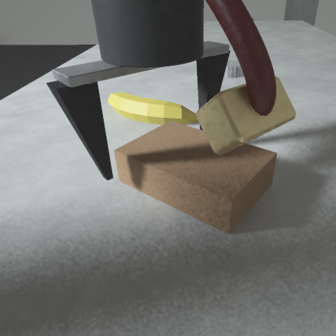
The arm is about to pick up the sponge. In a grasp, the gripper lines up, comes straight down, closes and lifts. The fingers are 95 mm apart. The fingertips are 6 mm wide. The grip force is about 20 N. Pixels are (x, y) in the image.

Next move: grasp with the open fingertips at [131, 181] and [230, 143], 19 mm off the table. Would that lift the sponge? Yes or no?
Yes
